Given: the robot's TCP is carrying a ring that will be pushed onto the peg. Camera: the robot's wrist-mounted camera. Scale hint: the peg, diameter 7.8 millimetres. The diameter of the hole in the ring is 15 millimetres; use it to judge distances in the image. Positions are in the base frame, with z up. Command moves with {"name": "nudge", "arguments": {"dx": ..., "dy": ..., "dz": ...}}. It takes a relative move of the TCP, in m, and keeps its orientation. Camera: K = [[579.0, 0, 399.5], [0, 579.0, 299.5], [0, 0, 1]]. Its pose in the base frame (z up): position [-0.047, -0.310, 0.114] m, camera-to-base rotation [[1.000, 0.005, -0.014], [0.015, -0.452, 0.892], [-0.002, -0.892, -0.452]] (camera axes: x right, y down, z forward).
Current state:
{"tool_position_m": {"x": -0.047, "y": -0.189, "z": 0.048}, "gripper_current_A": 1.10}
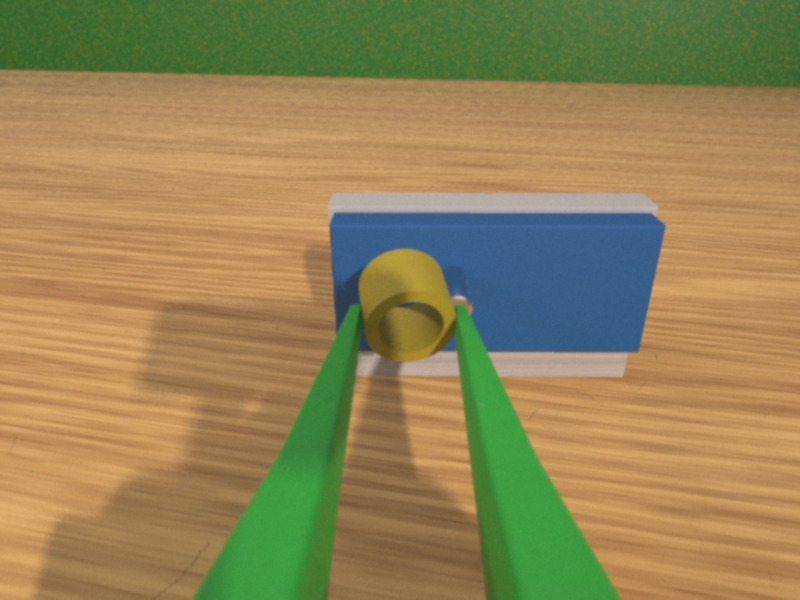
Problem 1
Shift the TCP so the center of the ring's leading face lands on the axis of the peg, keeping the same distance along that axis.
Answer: {"name": "nudge", "arguments": {"dx": 0.015, "dy": 0.000, "dz": -0.009}}

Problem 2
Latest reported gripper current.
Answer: 1.10 A
